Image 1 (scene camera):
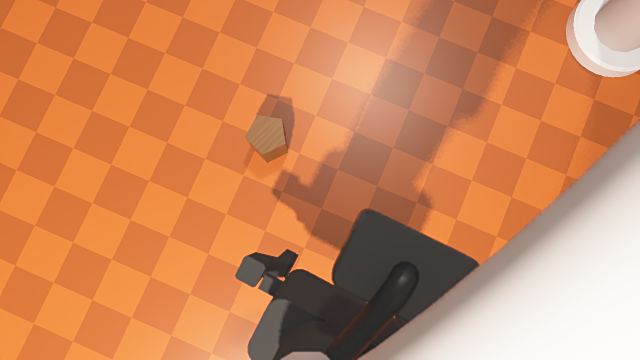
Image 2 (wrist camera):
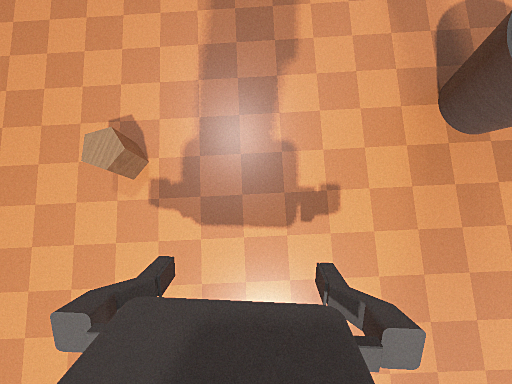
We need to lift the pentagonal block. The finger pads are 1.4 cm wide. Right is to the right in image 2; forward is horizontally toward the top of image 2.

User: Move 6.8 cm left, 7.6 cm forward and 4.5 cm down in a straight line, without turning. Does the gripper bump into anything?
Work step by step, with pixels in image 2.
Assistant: Path of the gripper's tip: (244, 269) to (172, 171)
Height above the table: 7.0 cm to 2.4 cm
After 9.6 cm, a finger hits the pentagonal block at (114, 172).
Answer: Yes.
